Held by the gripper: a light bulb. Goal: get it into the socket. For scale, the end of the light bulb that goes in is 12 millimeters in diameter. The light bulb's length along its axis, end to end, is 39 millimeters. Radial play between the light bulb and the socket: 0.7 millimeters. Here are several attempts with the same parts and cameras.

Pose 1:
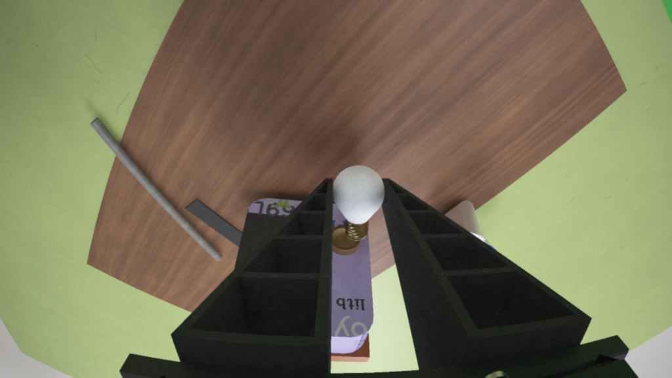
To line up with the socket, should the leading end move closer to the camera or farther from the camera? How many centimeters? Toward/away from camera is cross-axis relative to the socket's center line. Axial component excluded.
farther, 0.30 cm

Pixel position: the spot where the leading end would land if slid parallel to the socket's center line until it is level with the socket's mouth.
(353, 244)

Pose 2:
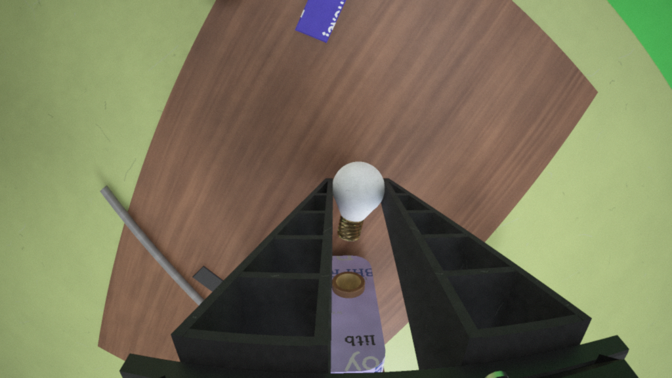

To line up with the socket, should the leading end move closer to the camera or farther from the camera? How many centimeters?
closer, 0.42 cm

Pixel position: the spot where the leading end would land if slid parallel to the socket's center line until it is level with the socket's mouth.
(347, 276)

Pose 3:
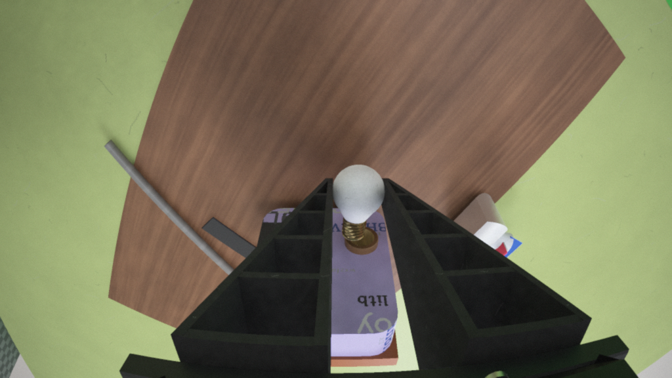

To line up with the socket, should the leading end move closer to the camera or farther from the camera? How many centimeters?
farther, 0.25 cm

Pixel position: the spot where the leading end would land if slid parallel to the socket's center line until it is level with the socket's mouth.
(352, 239)

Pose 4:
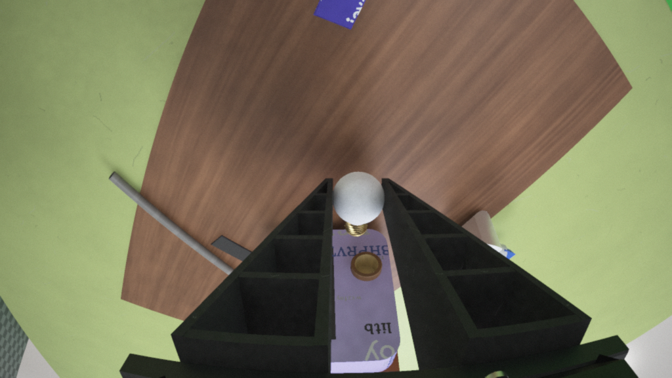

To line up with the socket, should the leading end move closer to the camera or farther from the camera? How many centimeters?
closer, 0.77 cm

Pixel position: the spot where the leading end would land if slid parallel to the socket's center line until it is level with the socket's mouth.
(354, 251)
